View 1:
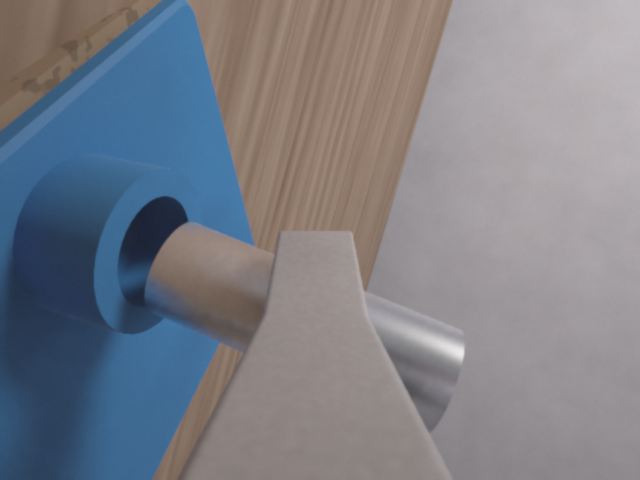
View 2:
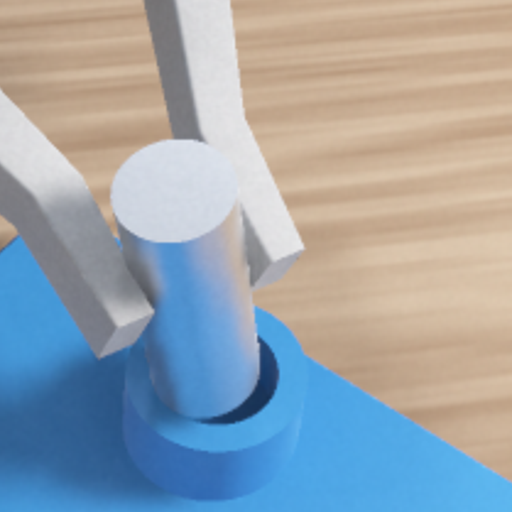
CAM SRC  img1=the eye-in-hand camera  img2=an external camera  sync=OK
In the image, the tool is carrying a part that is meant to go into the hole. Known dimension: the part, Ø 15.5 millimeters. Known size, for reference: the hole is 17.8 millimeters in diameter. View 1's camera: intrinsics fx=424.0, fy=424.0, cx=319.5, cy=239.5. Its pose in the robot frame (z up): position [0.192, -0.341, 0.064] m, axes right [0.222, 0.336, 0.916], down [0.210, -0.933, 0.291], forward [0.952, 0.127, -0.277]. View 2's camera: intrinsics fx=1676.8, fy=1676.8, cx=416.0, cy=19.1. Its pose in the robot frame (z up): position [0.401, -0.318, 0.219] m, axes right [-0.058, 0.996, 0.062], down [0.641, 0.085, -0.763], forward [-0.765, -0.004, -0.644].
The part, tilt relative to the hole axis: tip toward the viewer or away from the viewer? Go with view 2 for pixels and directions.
Away

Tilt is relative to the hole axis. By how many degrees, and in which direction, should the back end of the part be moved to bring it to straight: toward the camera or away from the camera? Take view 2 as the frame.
6°, away from the camera

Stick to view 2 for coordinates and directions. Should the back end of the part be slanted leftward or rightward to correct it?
It should be slanted rightward.

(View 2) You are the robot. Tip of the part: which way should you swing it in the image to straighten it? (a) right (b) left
b

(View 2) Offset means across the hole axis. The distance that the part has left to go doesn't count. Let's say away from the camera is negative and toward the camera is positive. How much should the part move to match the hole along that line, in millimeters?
-2 mm

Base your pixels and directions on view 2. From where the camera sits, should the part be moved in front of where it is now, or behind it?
behind
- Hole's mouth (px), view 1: (157, 251)
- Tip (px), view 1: (175, 267)
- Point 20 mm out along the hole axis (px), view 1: (275, 282)
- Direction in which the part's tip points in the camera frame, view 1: [-0.92, -0.36, 0.13]
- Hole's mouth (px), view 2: (217, 372)
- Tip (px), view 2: (205, 368)
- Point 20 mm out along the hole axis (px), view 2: (227, 287)
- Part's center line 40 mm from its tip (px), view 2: (177, 208)
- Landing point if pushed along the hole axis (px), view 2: (204, 379)
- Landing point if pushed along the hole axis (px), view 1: (160, 263)

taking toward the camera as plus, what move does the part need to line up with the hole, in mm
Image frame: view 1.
+2 mm
